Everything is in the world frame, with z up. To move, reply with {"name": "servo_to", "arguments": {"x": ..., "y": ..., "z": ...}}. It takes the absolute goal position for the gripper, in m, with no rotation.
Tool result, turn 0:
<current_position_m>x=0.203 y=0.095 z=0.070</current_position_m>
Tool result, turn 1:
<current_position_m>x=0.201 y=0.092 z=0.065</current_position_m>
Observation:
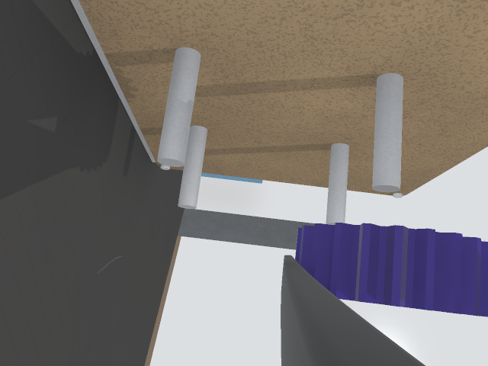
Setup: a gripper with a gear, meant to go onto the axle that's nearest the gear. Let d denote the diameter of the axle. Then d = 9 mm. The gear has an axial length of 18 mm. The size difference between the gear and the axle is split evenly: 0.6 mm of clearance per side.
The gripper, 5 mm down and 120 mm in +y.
{"name": "servo_to", "arguments": {"x": 0.201, "y": 0.212, "z": 0.060}}
